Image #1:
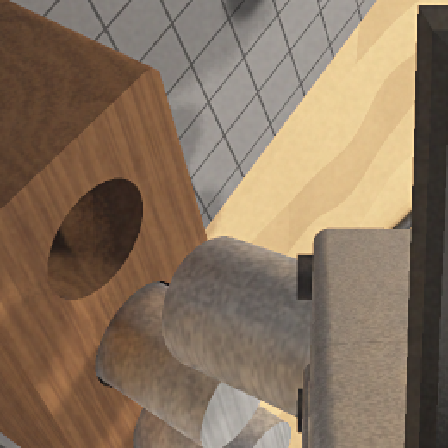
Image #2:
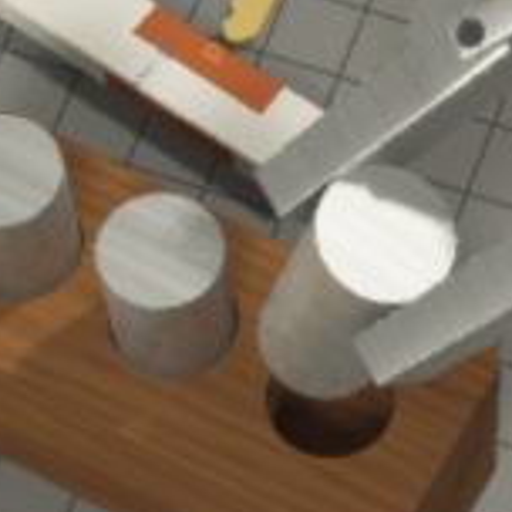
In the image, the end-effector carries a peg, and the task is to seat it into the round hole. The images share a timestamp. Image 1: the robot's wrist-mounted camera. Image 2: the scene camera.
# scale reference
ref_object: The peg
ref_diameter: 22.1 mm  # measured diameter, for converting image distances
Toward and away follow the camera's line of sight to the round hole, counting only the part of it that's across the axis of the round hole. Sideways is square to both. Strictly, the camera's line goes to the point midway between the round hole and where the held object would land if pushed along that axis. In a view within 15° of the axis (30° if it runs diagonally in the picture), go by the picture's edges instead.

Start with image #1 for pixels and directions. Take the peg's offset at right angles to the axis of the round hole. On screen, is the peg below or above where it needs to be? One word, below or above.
above
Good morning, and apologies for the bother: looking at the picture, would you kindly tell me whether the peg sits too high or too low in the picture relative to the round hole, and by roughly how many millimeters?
Too high, by 0.8 mm
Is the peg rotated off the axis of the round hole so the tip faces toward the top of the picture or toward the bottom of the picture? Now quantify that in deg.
Down, 6°
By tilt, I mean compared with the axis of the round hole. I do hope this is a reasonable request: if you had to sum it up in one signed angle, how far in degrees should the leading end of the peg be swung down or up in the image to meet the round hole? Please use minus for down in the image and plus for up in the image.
+6°
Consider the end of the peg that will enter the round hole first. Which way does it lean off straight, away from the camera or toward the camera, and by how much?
Away from the camera, 15°
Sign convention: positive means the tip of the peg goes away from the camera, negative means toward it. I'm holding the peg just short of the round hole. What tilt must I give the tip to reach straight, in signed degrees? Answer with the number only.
-15
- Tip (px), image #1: x=212, y=301
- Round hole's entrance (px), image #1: x=97, y=239
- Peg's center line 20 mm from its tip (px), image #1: x=303, y=338
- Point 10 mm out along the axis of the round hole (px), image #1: x=139, y=264
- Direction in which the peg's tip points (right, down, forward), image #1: [-0.75, -0.18, 0.64]
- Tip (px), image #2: x=321, y=336
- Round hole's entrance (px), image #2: x=330, y=398
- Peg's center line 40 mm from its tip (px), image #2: x=373, y=253
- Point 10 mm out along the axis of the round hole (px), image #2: x=328, y=373
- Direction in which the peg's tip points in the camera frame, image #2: [-0.26, 0.16, 0.95]
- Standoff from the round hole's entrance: 25.3 mm
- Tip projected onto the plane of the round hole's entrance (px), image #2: x=327, y=402
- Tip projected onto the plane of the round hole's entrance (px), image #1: x=101, y=236
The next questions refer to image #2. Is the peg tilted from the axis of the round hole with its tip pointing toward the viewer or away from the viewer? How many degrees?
Away, 9°
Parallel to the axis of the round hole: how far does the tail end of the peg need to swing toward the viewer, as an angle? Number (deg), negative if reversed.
-9
